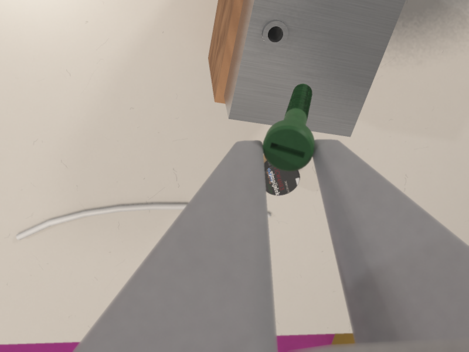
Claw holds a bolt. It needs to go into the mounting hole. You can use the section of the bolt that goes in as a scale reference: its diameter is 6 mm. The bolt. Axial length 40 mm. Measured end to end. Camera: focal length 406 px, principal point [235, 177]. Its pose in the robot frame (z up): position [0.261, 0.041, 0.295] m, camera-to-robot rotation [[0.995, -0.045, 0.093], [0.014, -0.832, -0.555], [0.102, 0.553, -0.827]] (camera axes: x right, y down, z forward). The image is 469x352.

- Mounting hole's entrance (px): [275, 34]
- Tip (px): [302, 92]
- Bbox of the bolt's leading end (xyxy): [293, 83, 312, 101]
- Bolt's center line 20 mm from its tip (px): [296, 117]
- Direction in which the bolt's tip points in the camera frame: [0.22, -0.50, 0.84]
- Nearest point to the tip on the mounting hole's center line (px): [316, 93]
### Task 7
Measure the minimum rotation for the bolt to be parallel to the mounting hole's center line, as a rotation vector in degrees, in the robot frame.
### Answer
[3, 19, 0]
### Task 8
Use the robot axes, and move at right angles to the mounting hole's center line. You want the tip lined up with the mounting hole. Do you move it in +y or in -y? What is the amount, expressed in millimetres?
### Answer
0.2 mm -y
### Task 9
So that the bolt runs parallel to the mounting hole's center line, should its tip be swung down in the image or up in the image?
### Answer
Up
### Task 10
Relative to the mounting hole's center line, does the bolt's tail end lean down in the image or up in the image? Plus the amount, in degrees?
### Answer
3 degrees up
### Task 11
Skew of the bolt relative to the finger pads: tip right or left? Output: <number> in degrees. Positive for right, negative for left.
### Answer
12
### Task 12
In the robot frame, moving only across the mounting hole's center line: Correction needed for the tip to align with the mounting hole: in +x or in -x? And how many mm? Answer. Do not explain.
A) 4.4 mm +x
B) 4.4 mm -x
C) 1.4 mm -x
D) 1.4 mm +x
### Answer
A
